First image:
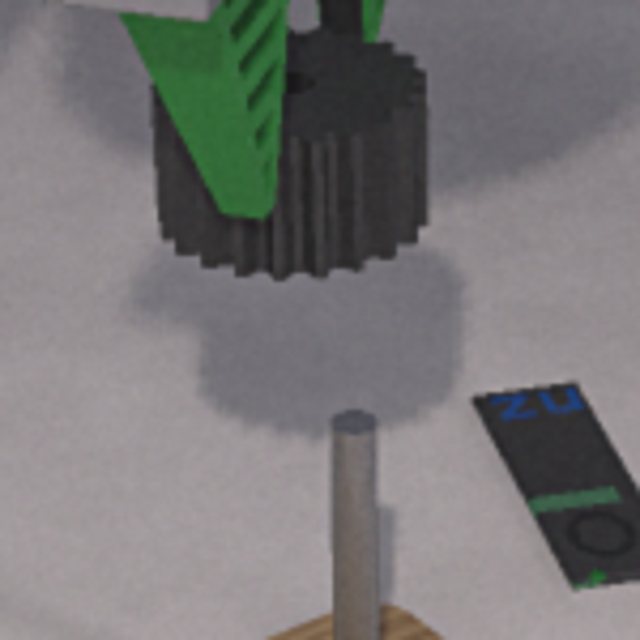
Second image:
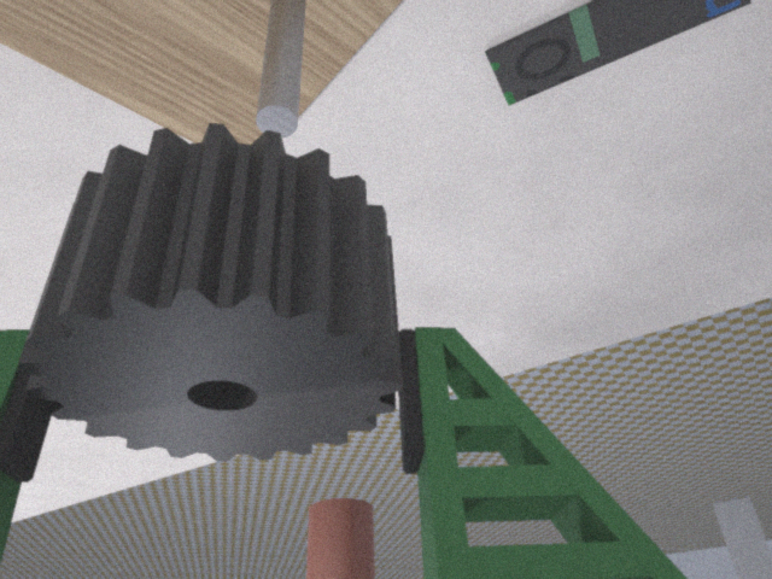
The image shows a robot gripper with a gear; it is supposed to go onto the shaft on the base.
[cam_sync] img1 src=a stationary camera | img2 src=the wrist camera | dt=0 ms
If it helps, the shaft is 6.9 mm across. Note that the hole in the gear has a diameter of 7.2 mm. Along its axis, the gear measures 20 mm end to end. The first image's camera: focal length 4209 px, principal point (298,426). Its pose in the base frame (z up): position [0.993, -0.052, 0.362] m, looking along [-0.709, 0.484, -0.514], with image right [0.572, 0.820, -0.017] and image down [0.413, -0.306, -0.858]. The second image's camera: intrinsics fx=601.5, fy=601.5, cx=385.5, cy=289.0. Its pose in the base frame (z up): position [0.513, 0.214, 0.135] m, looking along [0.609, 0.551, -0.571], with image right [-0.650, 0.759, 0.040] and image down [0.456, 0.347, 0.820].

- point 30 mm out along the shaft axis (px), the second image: (263,266)
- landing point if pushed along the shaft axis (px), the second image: (260,82)
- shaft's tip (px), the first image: (353,422)
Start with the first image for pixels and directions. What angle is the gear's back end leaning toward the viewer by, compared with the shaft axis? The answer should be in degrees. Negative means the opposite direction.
-1
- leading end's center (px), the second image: (239,246)
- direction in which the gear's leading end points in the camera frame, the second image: [-0.05, -0.81, 0.59]
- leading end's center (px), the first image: (293,217)
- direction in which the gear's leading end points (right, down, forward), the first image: [0.03, 0.87, 0.50]
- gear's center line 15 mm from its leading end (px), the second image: (227,351)
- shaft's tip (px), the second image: (277,122)
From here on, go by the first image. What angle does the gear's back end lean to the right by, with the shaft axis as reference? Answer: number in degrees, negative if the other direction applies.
-1
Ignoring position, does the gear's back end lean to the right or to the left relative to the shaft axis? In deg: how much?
1° left
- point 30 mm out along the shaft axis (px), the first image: (351,236)
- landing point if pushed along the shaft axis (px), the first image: (298,420)
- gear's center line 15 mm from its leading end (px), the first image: (290,119)
